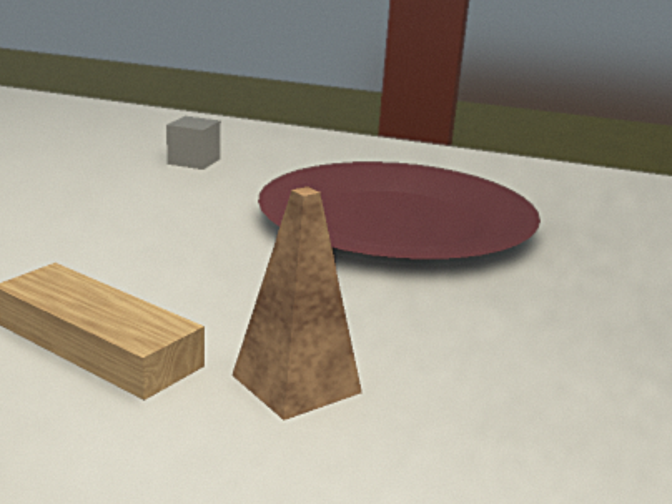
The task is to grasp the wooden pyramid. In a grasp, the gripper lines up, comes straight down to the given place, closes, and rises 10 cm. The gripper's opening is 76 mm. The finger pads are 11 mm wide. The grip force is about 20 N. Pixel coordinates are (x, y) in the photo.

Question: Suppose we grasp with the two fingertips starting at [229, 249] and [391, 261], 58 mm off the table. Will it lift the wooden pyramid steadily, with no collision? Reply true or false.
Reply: false
